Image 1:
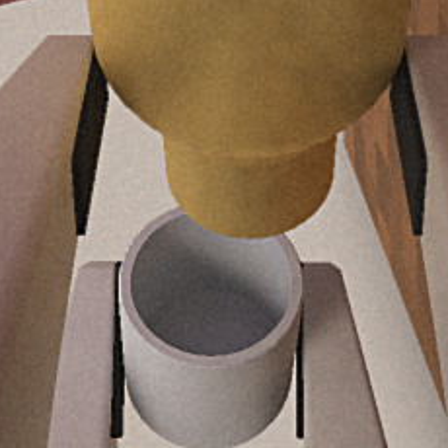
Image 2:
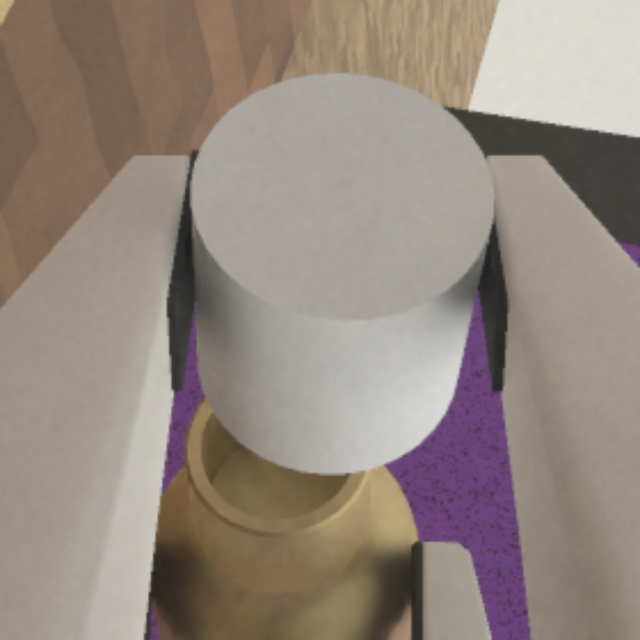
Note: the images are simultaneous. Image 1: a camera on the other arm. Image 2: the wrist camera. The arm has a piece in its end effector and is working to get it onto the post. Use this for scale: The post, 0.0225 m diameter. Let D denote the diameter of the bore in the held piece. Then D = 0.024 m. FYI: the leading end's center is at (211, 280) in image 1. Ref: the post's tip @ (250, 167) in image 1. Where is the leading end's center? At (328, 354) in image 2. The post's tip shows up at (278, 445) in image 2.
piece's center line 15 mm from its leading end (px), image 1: (210, 327)
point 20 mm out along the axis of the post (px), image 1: (250, 244)
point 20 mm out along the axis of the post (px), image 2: (275, 362)
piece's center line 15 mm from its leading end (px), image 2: (335, 276)
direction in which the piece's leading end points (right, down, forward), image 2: [-0.05, 0.64, 0.77]
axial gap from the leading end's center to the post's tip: 26.0 mm
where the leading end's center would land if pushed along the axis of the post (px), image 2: (327, 465)
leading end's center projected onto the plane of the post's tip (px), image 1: (206, 182)
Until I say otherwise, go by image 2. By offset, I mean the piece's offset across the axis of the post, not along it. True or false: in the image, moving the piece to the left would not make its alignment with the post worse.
True
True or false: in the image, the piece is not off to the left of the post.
True
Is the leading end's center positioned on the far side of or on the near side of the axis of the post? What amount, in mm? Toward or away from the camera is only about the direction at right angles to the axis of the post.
2.6 mm to the near side
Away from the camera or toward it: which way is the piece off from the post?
toward
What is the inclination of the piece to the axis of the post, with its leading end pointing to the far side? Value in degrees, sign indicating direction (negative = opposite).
0
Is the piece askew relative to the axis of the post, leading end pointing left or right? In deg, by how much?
2 deg left
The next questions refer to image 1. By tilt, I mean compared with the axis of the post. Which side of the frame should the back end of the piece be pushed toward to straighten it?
Right
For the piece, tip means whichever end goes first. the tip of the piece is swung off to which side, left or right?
right
